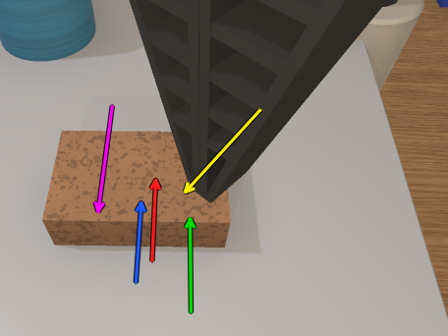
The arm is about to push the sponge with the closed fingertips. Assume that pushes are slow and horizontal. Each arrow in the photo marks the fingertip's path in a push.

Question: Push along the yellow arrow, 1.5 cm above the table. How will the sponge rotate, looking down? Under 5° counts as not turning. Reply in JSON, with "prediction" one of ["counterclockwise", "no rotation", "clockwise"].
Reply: {"prediction": "clockwise"}
